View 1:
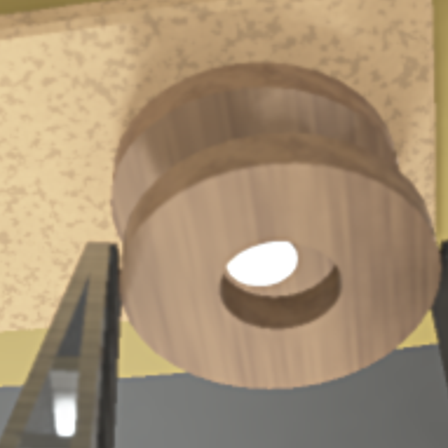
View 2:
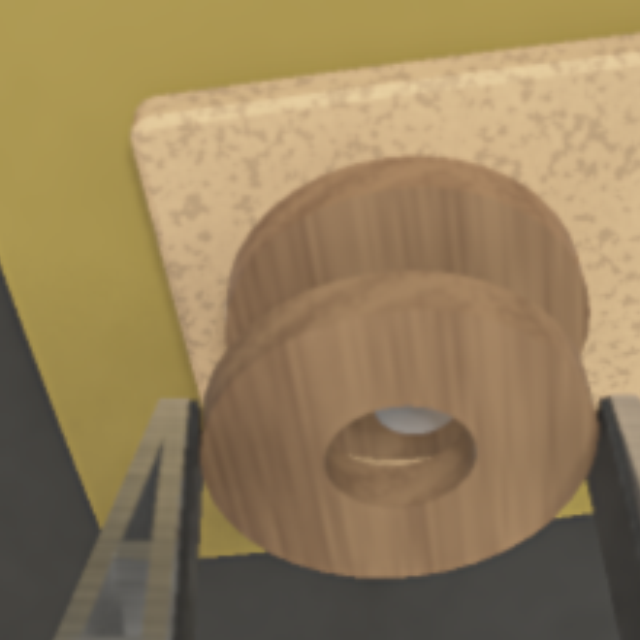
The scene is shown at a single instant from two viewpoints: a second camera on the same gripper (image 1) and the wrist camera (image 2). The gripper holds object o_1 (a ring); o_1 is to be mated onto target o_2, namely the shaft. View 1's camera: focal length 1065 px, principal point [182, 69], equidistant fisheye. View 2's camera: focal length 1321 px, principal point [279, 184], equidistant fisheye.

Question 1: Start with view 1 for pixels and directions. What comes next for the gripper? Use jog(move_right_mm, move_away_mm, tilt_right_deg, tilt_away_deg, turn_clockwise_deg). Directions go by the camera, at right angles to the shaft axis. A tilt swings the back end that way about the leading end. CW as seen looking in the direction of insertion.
jog(-2.1, 1.1, 0, 1, 0)
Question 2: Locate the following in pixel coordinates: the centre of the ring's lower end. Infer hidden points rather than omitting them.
[278, 255]
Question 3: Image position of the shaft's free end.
[261, 260]
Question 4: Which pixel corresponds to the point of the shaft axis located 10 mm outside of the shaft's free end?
[265, 320]
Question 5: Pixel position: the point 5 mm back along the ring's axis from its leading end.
[280, 284]
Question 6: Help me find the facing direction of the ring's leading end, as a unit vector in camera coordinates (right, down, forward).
[0.01, -0.56, 0.83]
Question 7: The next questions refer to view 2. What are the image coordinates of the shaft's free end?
[417, 404]
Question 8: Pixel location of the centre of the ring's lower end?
[396, 416]
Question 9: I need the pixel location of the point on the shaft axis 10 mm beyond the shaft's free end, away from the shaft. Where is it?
[425, 480]
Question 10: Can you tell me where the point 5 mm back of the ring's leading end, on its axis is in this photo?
[400, 454]
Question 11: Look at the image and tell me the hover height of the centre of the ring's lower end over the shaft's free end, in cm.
0.0
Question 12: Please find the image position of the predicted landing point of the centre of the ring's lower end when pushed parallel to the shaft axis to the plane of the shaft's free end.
[396, 413]
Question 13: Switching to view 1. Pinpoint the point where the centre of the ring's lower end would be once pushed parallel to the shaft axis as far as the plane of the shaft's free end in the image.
[278, 253]
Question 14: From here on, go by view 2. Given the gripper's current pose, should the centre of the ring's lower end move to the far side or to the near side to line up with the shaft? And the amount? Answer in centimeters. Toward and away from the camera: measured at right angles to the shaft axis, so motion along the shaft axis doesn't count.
0.1 cm to the near side
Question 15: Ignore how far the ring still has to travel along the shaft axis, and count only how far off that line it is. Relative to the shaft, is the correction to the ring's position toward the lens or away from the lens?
Toward the lens
